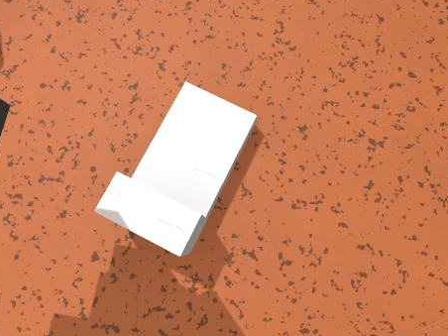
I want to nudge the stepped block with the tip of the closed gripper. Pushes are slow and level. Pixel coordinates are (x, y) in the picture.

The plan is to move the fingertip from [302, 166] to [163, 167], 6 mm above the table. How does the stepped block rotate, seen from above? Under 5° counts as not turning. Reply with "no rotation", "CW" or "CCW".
CCW
